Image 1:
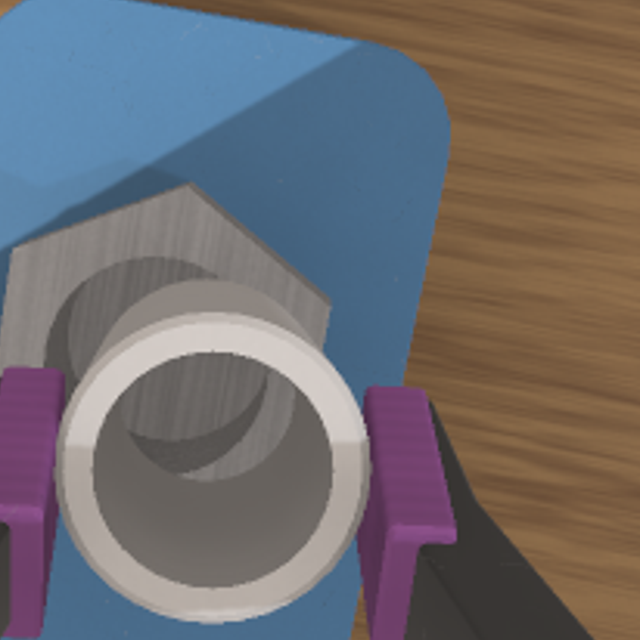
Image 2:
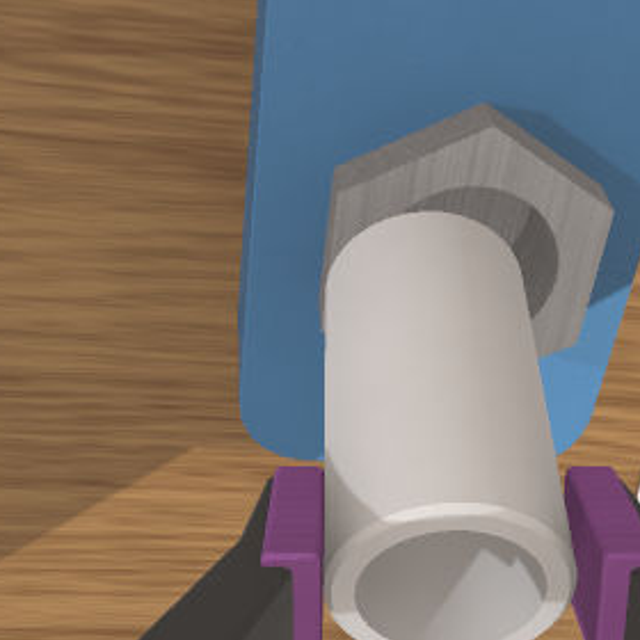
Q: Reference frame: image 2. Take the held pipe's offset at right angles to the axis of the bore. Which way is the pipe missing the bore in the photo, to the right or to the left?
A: It's missing it to the left.
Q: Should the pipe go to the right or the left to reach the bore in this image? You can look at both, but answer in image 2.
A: The right
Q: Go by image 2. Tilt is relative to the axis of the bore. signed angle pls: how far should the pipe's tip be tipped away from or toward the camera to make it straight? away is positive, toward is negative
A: +3°
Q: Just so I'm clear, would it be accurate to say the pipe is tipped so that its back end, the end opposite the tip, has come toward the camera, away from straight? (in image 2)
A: No
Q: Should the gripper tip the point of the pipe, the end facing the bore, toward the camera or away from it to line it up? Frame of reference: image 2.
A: Away from it
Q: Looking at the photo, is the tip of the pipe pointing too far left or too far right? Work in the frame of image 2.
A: It's pointing too far right.
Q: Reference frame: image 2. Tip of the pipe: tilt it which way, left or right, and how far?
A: 5° to the left
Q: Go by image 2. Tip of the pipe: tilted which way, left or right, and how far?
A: 5° to the right
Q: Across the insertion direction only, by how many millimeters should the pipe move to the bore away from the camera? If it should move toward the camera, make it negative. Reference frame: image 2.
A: +3.2 mm
